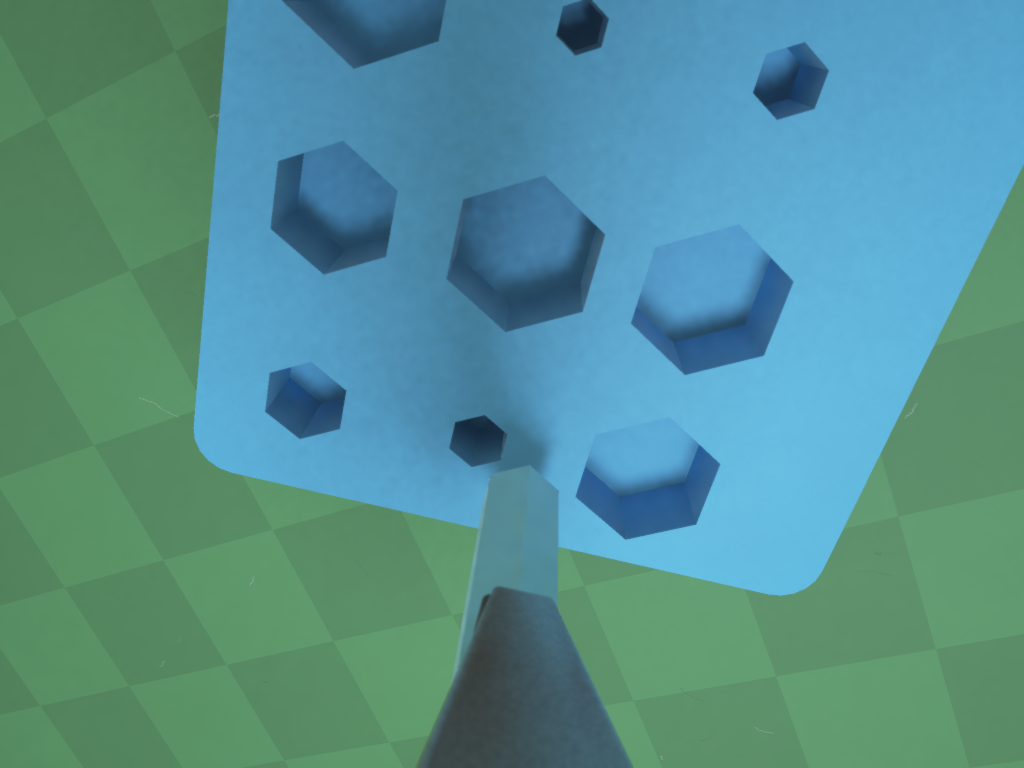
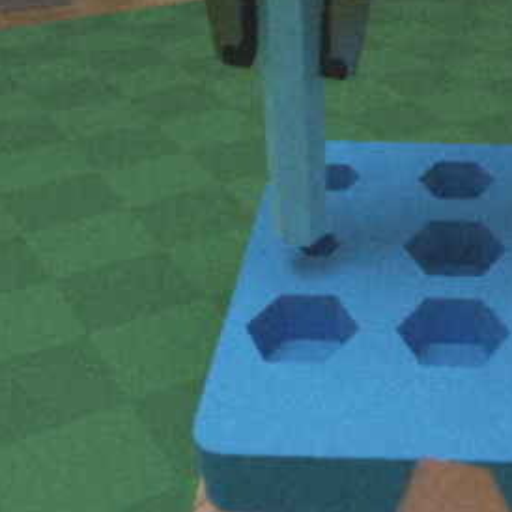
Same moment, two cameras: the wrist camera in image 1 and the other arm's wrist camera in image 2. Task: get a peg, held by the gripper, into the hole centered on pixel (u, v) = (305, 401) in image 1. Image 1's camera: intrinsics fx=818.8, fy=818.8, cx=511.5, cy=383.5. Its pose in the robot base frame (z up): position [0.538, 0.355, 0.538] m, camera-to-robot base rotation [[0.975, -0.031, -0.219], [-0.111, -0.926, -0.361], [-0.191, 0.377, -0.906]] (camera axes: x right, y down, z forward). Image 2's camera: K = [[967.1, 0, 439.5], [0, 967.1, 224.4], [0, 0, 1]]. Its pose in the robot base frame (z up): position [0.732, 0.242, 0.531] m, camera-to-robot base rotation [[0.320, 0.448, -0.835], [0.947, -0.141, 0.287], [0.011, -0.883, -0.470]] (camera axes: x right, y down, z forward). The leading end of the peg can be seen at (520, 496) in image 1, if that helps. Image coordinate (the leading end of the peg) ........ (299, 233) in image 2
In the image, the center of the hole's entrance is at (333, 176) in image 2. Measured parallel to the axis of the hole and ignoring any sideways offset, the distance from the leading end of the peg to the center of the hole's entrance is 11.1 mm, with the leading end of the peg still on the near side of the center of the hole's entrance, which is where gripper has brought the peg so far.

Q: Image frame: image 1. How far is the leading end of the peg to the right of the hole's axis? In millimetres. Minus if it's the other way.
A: 44.1
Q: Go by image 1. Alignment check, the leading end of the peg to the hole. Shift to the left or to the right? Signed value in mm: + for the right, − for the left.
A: -44.1
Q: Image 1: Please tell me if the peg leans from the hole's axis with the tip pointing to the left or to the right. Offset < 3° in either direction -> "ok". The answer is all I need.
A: ok
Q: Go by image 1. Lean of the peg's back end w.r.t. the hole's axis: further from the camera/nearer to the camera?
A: nearer
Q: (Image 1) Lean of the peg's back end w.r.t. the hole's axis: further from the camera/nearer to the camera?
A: nearer
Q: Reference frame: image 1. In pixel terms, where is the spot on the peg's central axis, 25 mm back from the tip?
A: (512, 577)
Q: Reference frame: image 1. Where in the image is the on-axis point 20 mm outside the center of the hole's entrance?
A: (272, 452)
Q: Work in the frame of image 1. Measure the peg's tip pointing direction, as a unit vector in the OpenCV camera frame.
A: [0.06, -0.38, 0.92]
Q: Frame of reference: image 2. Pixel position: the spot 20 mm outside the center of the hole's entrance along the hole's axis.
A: (329, 120)
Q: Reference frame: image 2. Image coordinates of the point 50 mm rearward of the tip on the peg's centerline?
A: (291, 62)
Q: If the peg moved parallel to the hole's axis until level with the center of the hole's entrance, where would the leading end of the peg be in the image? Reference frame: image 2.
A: (302, 266)
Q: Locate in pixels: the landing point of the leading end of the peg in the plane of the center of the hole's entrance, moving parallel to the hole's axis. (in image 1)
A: (522, 466)
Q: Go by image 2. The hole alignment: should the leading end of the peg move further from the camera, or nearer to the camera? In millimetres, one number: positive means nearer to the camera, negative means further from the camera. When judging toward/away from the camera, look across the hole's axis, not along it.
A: -42.8
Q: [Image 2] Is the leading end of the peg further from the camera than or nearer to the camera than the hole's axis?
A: nearer
